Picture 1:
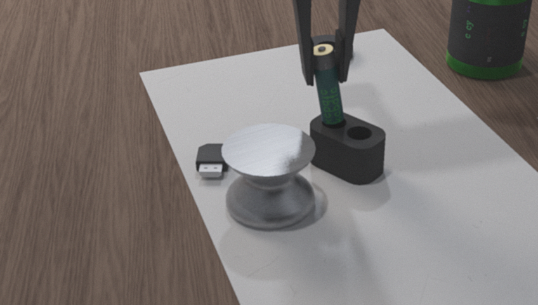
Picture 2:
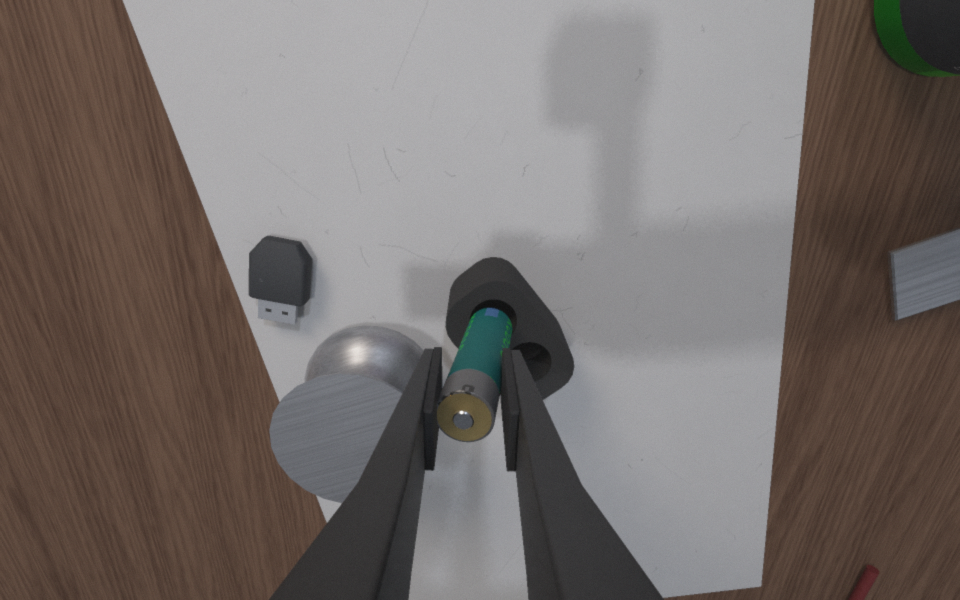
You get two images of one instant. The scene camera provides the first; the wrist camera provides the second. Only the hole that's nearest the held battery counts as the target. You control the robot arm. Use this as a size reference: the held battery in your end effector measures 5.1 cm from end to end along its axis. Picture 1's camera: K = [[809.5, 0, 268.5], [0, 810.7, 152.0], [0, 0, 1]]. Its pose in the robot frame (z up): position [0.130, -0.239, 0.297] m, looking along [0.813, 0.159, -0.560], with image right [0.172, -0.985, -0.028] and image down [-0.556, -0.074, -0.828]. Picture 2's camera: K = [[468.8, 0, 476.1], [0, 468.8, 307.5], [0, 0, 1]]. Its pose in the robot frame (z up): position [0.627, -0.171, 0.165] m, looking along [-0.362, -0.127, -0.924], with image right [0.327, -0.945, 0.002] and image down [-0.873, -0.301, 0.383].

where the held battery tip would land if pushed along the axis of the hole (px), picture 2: (490, 323)

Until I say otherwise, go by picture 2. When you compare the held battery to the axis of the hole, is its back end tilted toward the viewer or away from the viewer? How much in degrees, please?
1° toward
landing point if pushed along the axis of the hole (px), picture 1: (333, 122)
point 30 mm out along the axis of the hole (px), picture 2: (497, 366)

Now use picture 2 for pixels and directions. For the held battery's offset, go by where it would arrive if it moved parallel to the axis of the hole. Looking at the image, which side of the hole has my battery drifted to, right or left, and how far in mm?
Left, 1.0 mm
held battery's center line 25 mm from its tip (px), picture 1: (327, 85)

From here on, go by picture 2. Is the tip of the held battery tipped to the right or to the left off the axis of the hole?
right

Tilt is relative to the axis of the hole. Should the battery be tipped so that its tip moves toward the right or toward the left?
Its tip should move toward the left.

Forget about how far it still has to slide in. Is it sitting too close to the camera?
No

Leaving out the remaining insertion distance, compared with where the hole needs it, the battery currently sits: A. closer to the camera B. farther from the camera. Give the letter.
B
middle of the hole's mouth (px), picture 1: (334, 122)
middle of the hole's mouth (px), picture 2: (493, 321)
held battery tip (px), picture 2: (490, 327)
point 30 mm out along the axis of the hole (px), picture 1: (335, 80)
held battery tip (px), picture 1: (333, 118)
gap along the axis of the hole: 3.2 mm
